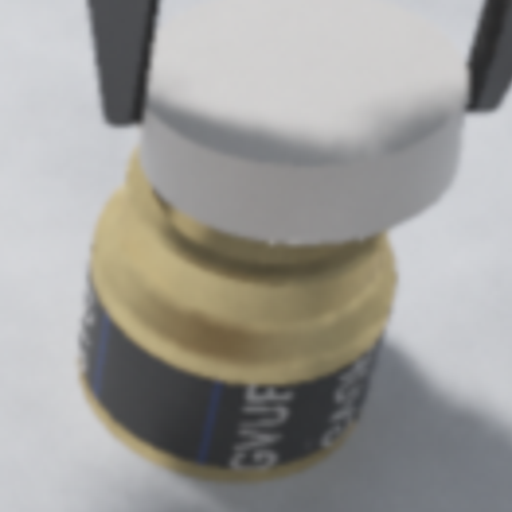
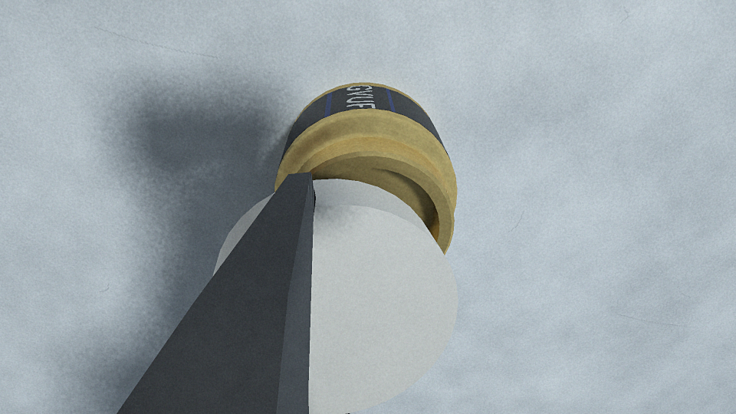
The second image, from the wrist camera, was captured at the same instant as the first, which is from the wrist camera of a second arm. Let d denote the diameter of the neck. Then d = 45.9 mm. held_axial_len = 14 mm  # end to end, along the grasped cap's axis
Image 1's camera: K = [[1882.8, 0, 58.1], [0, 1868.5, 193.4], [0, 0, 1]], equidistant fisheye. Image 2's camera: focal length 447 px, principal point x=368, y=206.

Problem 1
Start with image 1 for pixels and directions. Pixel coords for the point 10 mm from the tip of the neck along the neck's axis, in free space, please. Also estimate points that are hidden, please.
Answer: x=270, y=141

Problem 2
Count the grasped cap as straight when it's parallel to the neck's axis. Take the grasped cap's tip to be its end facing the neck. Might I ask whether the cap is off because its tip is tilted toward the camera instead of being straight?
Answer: Yes

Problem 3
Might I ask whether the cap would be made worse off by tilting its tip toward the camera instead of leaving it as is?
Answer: Yes

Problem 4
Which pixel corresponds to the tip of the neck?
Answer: x=261, y=185

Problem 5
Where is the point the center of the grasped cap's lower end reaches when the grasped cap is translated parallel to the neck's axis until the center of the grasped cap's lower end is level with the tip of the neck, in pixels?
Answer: x=282, y=224

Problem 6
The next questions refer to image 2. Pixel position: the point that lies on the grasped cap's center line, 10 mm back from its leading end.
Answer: x=334, y=308

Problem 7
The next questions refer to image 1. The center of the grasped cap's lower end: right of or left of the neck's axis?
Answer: right

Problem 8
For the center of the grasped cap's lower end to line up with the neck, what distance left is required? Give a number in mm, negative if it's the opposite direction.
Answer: 4.9

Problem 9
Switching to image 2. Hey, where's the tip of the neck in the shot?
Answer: x=368, y=232

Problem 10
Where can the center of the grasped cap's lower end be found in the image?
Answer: x=330, y=282

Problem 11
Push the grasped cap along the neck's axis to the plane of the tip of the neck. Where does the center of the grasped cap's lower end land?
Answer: x=332, y=240

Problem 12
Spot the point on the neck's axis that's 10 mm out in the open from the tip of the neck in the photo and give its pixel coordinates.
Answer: x=370, y=255

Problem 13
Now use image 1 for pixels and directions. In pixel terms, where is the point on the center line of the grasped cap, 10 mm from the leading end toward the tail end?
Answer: x=301, y=94

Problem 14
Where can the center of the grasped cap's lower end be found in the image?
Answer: x=300, y=146

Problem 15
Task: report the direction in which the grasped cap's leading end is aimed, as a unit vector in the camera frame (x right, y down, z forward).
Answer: [0.05, 0.81, 0.59]

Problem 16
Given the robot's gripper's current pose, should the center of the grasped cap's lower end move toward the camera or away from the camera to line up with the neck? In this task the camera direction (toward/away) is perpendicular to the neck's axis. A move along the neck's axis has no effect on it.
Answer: away

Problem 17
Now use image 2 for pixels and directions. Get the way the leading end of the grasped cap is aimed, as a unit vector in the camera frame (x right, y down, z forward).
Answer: [-0.16, -0.39, 0.91]

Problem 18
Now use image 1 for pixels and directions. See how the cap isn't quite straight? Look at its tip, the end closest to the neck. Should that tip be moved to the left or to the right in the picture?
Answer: Left

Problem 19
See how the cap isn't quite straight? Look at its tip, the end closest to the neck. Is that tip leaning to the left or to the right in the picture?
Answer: Right

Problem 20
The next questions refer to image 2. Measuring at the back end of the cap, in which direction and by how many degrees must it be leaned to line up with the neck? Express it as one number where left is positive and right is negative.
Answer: +7°
